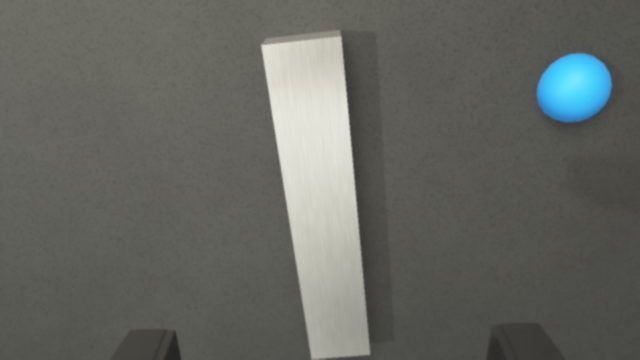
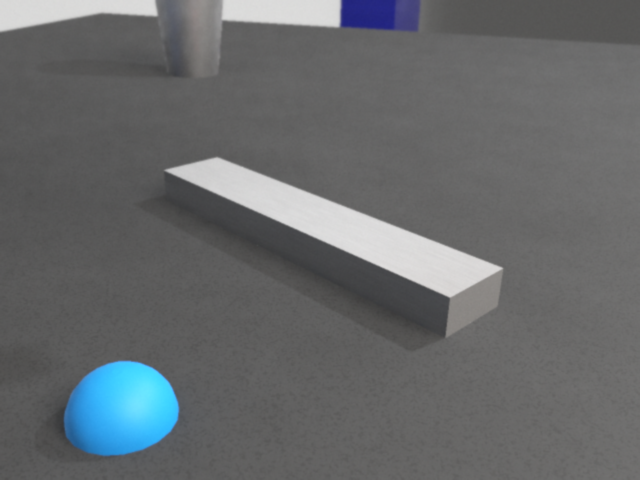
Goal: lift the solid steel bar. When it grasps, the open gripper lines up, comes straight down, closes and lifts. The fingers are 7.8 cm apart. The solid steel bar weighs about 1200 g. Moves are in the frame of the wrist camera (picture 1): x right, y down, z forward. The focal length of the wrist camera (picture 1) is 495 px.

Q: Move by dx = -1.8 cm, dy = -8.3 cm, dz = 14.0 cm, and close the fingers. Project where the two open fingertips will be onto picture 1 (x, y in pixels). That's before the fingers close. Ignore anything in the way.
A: (220, 110) and (364, 106)

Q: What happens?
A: It swings in the fingers, since they grip too far from its center of mass.

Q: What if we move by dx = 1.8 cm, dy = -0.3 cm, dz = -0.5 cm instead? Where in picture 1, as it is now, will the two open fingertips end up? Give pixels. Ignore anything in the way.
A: (248, 350) and (567, 345)

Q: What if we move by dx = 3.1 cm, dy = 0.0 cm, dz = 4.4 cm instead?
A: (306, 310) and (532, 307)

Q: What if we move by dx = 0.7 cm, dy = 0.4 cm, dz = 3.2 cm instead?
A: (231, 332) and (474, 328)

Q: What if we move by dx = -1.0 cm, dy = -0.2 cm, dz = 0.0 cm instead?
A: (144, 350) and (449, 345)

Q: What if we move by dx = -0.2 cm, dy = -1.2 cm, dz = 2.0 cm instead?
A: (195, 292) and (457, 288)

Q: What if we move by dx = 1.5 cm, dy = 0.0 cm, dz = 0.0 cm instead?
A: (241, 356) and (547, 351)
